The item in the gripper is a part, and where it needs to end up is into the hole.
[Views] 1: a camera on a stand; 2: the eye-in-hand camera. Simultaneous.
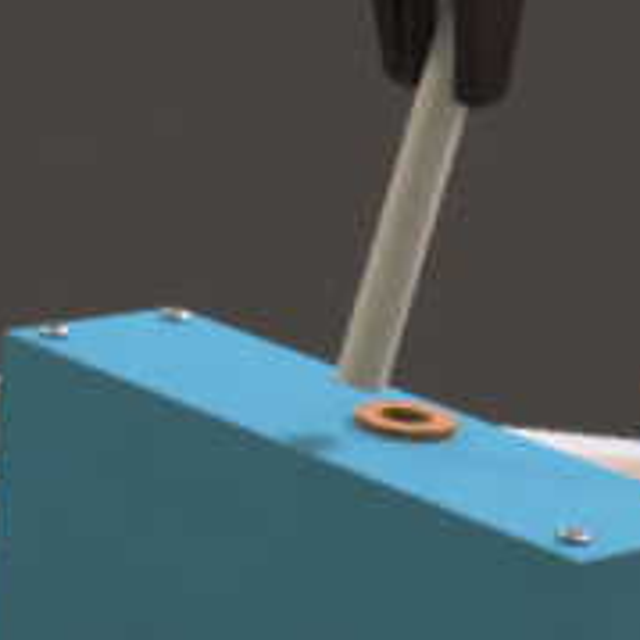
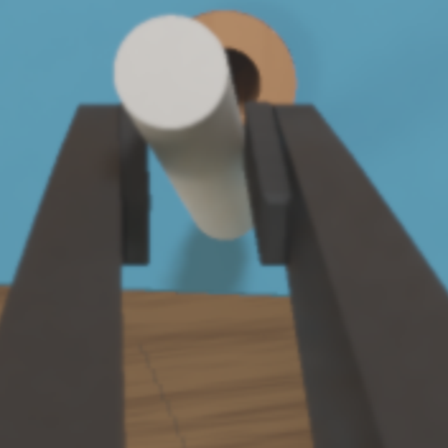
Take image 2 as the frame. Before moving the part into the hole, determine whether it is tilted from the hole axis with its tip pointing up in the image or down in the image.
Down

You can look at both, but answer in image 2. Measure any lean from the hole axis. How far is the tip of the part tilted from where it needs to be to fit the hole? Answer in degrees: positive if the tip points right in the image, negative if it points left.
+4°

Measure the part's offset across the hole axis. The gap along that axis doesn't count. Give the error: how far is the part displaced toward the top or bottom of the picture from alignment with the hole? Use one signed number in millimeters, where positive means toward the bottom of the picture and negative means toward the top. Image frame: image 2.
+10.9 mm

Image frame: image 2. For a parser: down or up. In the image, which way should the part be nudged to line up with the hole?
up

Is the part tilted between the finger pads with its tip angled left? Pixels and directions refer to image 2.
No

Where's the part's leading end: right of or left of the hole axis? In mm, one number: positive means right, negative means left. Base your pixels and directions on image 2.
0.1

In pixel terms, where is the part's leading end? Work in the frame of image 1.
[358, 388]

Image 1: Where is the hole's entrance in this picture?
[406, 415]

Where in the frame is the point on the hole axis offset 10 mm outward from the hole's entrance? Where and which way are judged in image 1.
[414, 347]

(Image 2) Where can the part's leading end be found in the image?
[225, 204]

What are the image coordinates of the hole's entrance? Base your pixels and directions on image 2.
[224, 84]

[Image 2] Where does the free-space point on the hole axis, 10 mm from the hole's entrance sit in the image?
[226, 101]

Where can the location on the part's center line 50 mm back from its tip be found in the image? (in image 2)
[192, 123]

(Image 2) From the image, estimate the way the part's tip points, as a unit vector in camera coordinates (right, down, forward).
[0.11, 0.21, 0.97]

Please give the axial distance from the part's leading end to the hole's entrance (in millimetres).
5.5 mm

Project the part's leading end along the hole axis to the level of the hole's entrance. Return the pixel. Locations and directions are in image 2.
[224, 191]

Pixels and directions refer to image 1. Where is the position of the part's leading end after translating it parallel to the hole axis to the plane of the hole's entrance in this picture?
[353, 426]

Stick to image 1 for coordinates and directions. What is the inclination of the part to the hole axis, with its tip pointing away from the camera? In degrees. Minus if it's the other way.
-18

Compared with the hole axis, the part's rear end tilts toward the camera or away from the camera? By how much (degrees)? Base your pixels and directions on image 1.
Away, 18°
